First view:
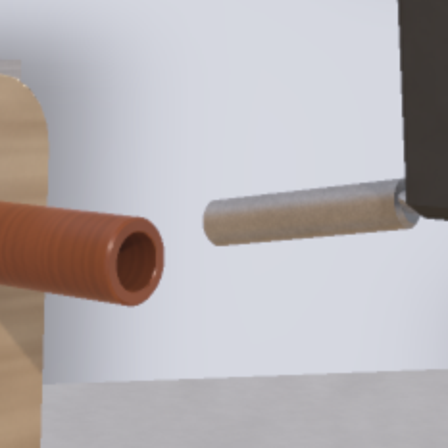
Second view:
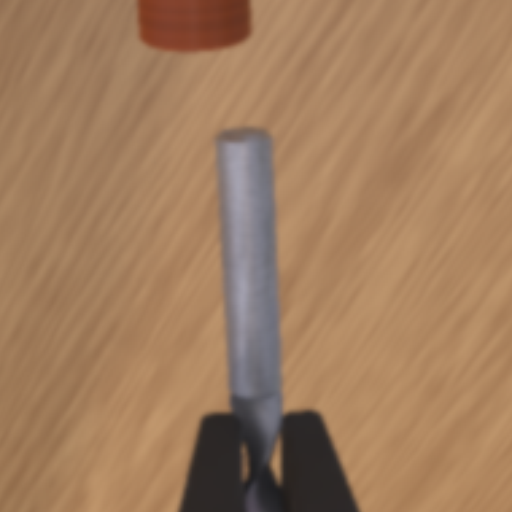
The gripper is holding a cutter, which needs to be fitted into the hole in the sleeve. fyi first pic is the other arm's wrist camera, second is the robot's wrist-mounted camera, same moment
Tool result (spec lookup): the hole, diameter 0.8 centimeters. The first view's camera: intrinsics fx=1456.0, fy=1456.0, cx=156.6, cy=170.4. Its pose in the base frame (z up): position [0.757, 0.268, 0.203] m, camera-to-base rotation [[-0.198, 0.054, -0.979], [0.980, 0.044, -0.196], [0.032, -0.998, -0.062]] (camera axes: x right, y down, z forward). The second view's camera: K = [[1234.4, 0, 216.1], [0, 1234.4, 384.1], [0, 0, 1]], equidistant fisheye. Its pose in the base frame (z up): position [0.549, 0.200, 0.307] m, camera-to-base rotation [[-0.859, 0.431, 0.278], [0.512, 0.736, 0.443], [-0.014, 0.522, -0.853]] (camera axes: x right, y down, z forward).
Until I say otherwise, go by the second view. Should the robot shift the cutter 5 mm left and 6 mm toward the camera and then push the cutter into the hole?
Not yet. That move goes the wrong way. Swing the cutter's rear end 10° away from the camera, pivoting on its leading end. Shift the cutter 5 mm left and 6 mm away from the camera. Then guide it straight in.
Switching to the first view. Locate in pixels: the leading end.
x=213, y=223
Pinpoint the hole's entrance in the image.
x=137, y=261
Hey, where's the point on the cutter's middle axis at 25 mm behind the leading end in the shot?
x=379, y=206
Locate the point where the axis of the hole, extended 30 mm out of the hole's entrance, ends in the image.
x=326, y=288
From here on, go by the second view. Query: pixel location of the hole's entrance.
x=195, y=37
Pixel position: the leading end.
x=243, y=131
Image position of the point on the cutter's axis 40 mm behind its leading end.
x=259, y=477
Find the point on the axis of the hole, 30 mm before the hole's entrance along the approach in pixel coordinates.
x=204, y=288
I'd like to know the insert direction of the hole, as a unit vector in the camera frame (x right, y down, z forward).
[-0.03, -0.85, -0.52]
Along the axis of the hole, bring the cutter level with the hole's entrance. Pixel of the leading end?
x=241, y=51
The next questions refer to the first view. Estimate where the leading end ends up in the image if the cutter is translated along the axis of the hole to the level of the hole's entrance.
x=162, y=217
